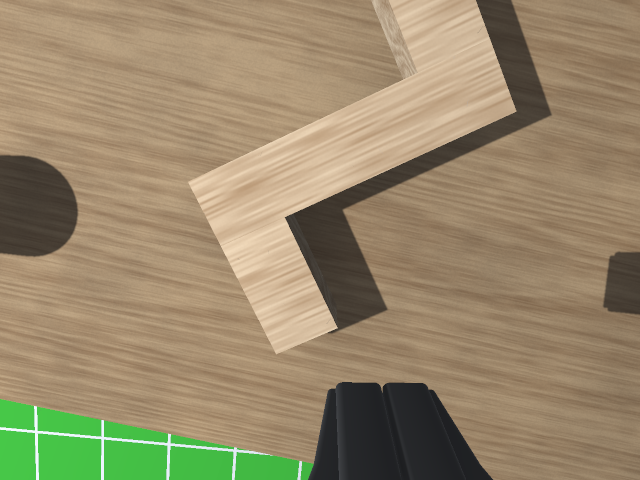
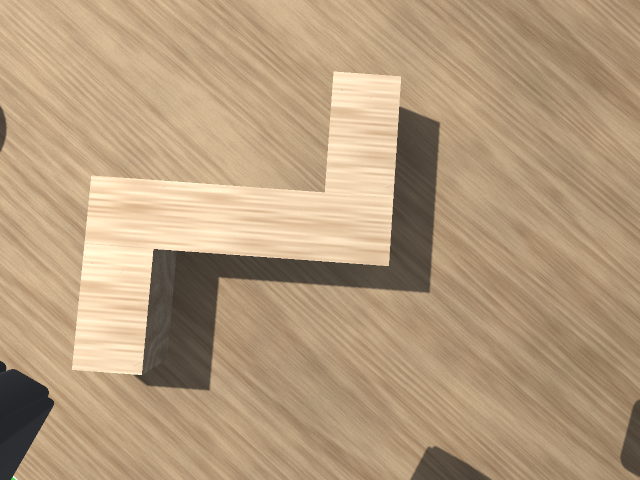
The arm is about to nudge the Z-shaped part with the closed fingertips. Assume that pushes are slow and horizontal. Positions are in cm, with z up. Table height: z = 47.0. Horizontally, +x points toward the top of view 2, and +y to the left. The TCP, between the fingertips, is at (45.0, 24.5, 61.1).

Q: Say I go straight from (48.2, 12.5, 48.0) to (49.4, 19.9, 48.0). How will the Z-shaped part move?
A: It slides along with almost no turn.
